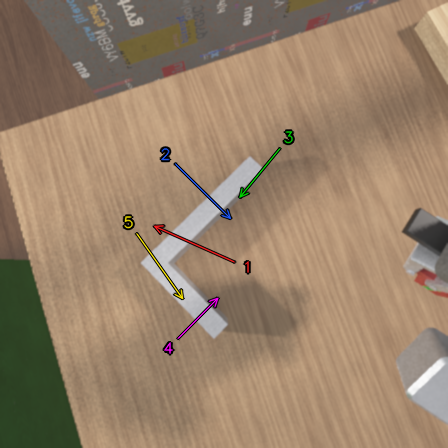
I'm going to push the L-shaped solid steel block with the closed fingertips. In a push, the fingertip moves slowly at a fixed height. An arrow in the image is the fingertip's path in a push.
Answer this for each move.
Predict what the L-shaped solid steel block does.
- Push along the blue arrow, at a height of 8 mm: It slides, and turns clockwise by about 40° (seen from above).
